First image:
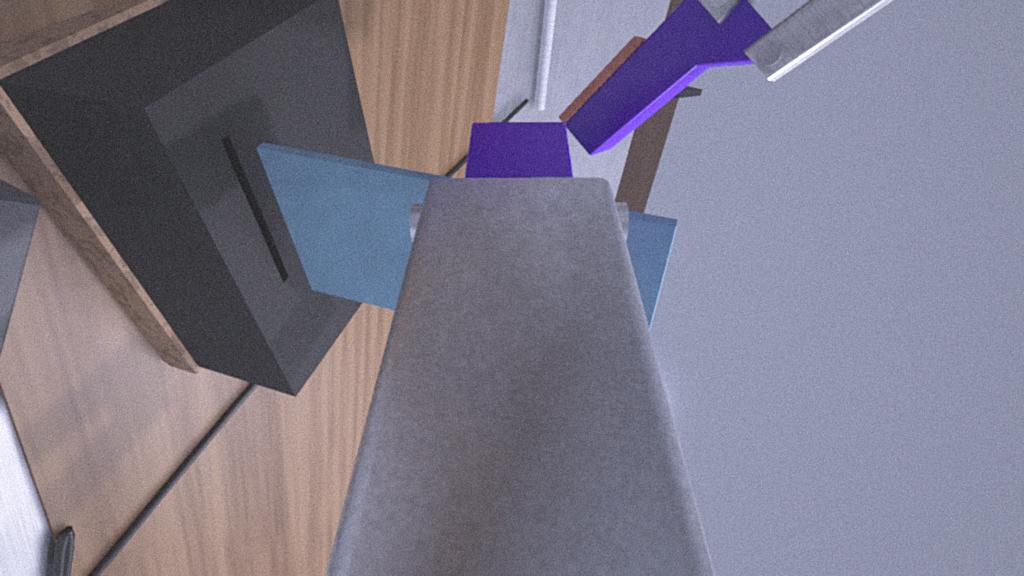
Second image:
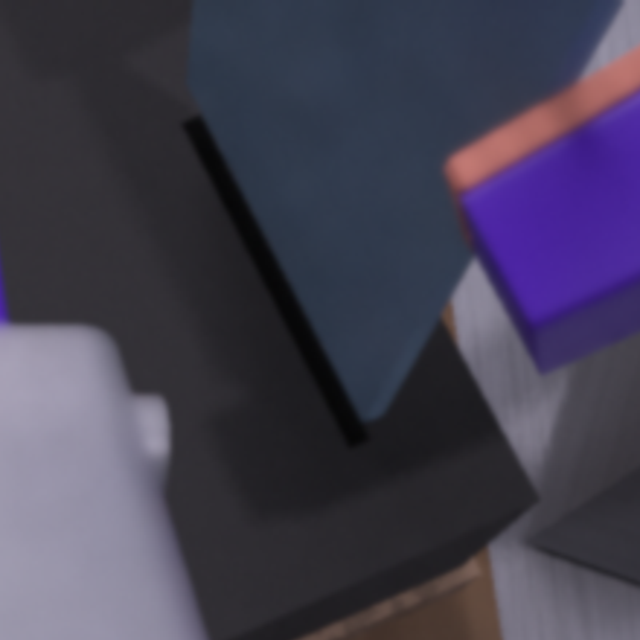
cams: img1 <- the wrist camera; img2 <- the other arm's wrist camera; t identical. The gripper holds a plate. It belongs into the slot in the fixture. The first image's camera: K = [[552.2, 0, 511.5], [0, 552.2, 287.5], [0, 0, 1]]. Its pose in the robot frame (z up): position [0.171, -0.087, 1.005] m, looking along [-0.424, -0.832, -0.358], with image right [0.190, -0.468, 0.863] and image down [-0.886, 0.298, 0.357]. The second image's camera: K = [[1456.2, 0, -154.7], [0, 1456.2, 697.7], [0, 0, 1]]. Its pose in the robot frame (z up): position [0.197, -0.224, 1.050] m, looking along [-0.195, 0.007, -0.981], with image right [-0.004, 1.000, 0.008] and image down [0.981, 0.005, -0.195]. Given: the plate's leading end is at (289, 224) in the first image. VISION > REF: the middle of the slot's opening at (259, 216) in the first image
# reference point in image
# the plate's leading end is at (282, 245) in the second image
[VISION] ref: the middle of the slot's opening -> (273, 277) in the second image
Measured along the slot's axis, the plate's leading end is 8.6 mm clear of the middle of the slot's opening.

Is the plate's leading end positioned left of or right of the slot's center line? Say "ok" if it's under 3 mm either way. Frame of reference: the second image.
ok
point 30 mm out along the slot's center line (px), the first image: (369, 242)
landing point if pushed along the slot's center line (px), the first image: (259, 217)
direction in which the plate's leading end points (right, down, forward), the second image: [0.18, 0.11, 0.98]
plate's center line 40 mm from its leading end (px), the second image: (335, 39)
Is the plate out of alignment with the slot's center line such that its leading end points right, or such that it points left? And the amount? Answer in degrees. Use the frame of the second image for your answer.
right, 0.3 degrees
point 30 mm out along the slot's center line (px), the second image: (308, 149)
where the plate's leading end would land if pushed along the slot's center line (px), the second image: (273, 277)
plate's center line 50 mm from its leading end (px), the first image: (486, 267)
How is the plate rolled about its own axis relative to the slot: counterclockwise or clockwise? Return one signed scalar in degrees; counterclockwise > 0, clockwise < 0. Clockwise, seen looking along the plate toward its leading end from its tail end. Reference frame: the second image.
0.0
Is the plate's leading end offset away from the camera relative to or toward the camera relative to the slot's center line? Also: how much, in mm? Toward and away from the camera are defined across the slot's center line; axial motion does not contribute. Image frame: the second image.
away, 0.1 mm
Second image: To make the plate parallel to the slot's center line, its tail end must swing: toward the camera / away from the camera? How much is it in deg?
away, 0.3 degrees
